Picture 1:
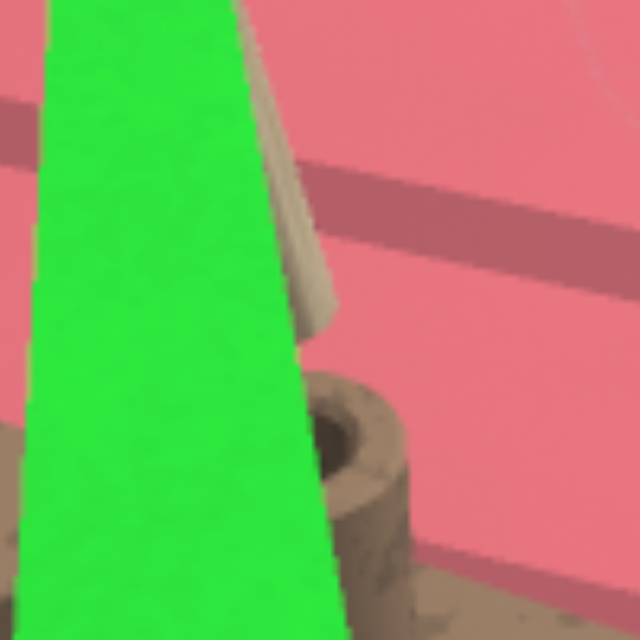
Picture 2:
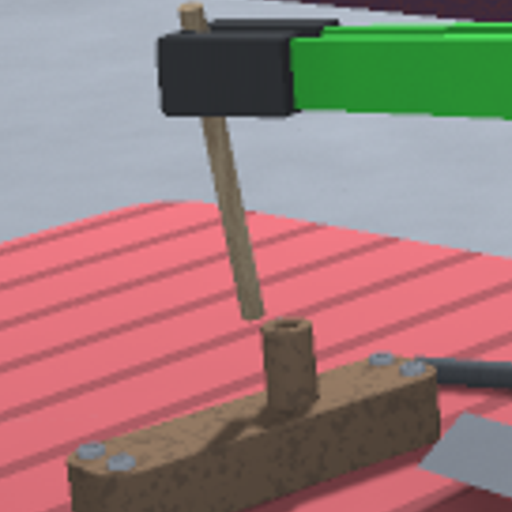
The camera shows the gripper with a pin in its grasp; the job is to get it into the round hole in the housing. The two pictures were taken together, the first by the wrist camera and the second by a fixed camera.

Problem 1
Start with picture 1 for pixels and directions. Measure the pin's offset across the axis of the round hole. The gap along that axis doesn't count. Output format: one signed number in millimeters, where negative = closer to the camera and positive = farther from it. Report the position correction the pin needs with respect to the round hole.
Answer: -7.0
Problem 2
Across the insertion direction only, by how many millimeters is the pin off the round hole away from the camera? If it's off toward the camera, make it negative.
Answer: +7.0 mm
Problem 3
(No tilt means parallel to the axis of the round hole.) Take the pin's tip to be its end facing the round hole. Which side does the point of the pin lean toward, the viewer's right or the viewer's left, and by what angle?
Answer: The viewer's right, 11°
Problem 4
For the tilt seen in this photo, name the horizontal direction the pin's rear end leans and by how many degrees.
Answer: Left, 11°
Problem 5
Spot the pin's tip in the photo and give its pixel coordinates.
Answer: (289, 312)
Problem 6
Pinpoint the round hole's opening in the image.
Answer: (295, 438)
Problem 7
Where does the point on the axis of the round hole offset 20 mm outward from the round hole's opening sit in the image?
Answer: (272, 91)
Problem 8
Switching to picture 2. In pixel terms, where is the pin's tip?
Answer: (253, 315)
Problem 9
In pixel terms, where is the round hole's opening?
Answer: (286, 324)
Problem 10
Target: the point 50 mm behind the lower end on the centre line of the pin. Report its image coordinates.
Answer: (206, 84)
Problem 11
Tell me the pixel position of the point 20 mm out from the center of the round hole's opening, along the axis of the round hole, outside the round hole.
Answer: (276, 227)
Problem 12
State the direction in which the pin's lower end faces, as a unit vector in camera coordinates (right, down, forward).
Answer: [0.11, 0.88, 0.46]
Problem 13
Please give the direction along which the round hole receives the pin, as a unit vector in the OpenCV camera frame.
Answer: [0.06, 0.95, 0.29]
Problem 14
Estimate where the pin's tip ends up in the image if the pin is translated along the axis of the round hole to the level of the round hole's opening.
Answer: (254, 323)
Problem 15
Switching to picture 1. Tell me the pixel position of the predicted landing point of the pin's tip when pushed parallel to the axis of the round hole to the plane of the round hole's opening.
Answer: (291, 339)
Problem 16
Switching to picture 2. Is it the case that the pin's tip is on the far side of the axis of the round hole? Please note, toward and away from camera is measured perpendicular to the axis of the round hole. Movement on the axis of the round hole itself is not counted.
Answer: yes
